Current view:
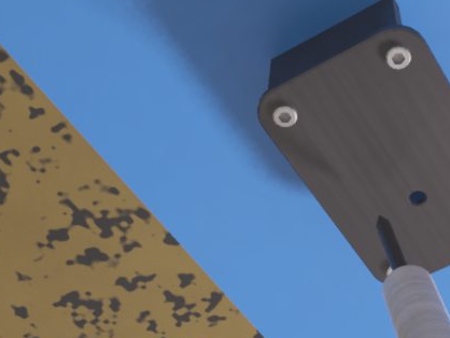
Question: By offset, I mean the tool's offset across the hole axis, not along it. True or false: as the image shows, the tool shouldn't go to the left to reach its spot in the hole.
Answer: True
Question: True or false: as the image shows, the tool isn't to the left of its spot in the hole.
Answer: False
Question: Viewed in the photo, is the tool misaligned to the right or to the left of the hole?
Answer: Left
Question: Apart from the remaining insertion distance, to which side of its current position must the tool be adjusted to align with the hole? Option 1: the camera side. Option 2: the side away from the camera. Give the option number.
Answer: 2
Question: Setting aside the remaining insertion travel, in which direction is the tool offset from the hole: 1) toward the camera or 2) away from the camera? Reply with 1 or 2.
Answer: 1
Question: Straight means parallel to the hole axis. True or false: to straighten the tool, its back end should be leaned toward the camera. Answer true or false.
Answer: false
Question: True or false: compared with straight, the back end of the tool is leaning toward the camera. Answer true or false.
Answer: true
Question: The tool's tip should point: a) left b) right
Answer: b
